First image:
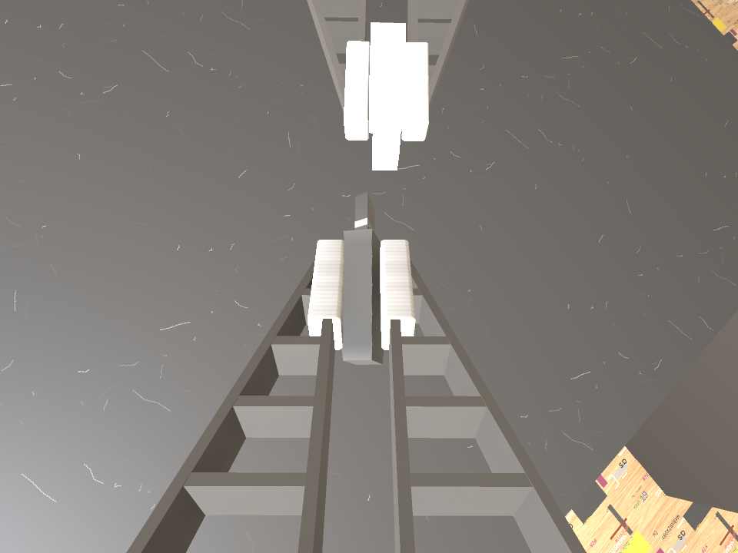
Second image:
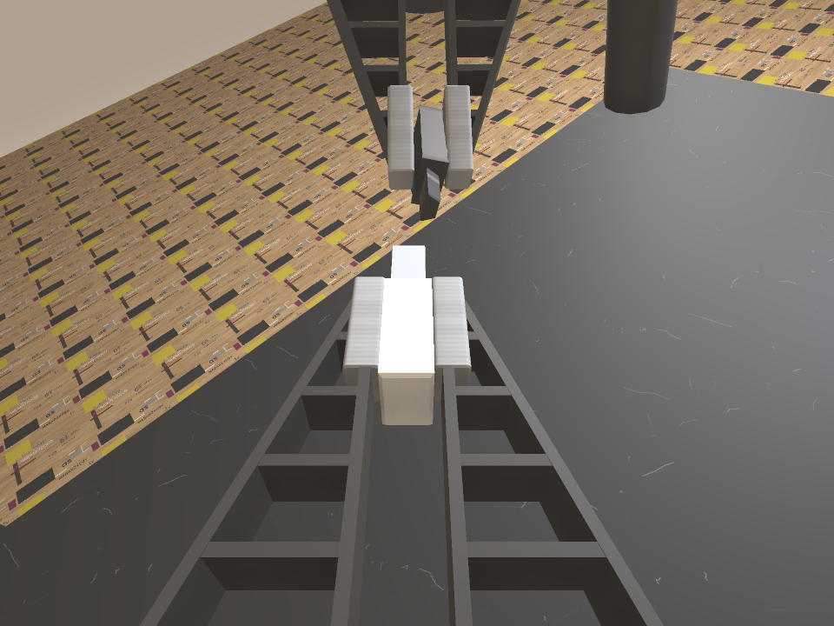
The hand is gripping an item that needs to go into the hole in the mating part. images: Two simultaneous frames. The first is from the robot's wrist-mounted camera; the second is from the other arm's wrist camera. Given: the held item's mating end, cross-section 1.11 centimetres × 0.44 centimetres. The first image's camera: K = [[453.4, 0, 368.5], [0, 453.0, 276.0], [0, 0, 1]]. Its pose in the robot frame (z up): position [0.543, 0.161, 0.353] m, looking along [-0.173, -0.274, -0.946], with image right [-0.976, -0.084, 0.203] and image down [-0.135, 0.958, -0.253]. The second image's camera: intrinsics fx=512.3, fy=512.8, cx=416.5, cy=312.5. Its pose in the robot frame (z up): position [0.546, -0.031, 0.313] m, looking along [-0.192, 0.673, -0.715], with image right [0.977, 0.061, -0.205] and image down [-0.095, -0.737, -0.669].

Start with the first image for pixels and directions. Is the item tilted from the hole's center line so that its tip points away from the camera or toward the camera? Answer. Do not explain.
Away

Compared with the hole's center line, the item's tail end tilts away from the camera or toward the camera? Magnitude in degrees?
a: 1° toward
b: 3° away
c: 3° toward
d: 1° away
c

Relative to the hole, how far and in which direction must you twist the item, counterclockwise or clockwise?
Twist it 12° clockwise.

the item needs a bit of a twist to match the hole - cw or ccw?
cw

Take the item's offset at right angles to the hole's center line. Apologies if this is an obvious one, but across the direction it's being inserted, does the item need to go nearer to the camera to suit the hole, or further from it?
further

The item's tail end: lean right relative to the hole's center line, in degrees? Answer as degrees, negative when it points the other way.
1

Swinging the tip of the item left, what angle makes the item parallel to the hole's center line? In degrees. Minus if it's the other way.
-1
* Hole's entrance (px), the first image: [385, 159]
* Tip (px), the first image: [364, 198]
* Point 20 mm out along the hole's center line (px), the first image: [384, 214]
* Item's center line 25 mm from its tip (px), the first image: [364, 273]
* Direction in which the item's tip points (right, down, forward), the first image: [0.00, -0.96, 0.26]
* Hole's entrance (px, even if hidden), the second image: [409, 268]
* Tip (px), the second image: [431, 209]
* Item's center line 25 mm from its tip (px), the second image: [428, 165]
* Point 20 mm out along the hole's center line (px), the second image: [409, 228]
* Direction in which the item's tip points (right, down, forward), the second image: [0.02, 0.73, -0.68]
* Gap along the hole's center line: 17.9 mm
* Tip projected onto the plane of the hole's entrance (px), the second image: [432, 244]
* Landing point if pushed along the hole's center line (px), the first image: [365, 147]

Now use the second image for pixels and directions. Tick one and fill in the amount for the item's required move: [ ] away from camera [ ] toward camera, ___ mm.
Away from camera, 8.3 mm

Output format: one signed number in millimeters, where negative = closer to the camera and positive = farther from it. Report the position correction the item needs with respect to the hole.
8.3

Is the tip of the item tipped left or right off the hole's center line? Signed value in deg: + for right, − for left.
1

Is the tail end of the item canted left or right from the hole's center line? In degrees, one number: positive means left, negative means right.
1
